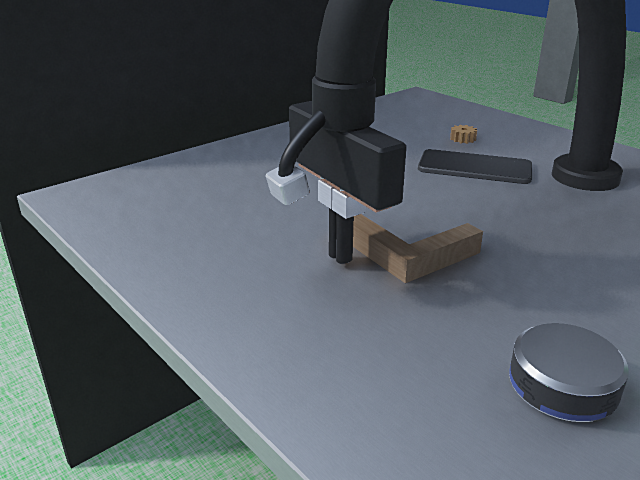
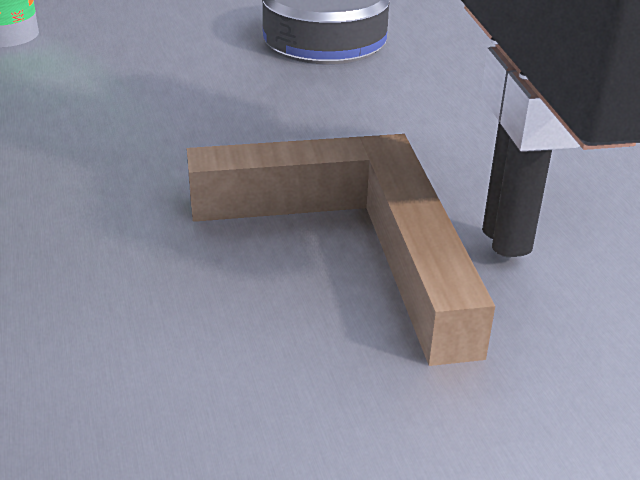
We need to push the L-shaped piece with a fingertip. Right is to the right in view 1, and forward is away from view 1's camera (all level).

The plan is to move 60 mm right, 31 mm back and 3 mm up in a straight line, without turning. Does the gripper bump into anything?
Yes.
